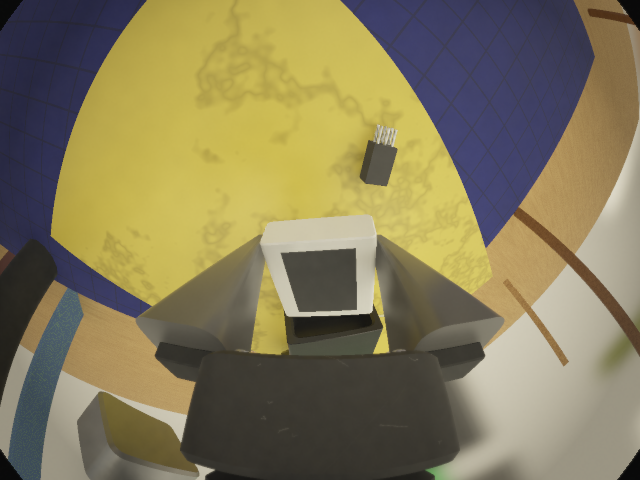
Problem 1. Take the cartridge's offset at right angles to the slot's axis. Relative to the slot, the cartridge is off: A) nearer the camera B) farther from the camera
A

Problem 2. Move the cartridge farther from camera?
Yes

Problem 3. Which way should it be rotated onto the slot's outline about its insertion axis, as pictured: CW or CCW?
CCW

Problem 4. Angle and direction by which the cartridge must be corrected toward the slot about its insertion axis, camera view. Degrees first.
13° counterclockwise

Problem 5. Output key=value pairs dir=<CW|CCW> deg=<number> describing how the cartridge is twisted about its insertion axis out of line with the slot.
dir=CW deg=13

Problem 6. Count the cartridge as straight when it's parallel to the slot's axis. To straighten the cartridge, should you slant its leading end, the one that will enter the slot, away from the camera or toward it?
toward

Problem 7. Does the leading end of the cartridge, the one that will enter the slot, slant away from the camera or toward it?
away

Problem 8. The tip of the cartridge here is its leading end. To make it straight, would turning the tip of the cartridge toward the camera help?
Yes

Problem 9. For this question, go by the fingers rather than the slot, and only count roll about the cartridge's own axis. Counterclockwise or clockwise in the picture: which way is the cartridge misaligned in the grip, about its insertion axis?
clockwise

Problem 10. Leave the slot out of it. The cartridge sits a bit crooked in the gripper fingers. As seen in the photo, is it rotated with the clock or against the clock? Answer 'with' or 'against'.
with

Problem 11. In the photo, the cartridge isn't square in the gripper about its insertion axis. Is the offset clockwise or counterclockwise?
Clockwise

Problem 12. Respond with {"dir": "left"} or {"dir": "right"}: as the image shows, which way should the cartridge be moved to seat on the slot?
{"dir": "right"}

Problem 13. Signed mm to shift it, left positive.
-2.9 mm

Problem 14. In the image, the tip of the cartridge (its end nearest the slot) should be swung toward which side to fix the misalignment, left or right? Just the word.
left
